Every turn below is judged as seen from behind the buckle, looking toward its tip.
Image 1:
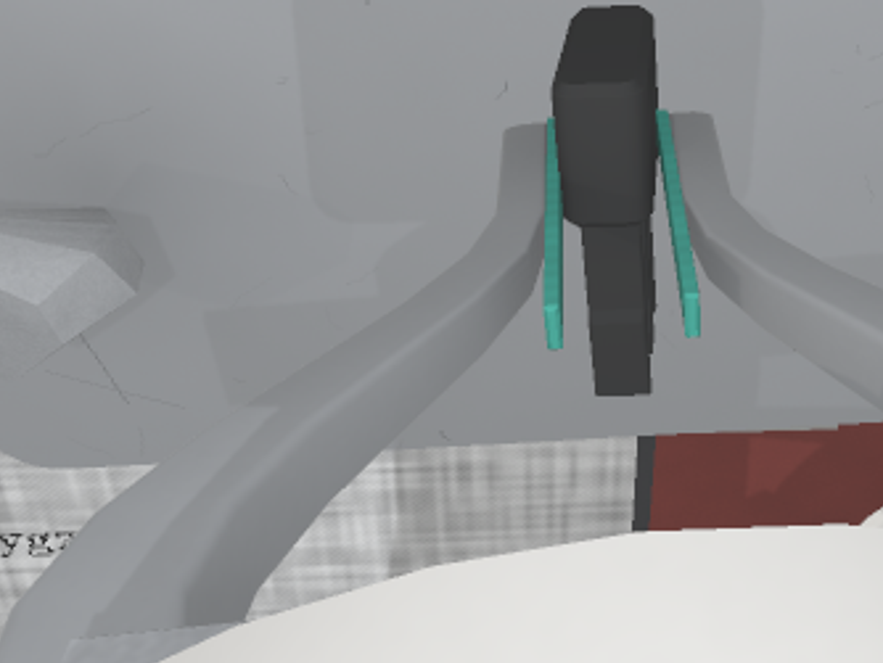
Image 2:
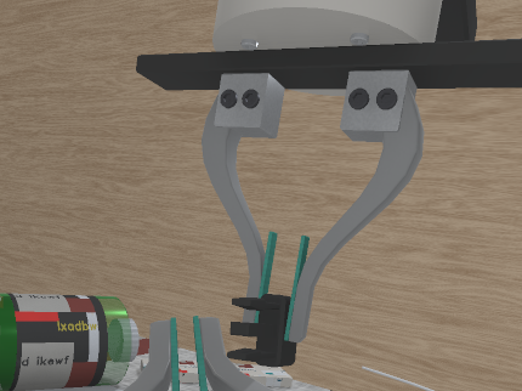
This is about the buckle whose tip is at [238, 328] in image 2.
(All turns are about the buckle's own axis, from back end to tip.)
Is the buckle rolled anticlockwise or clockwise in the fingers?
clockwise
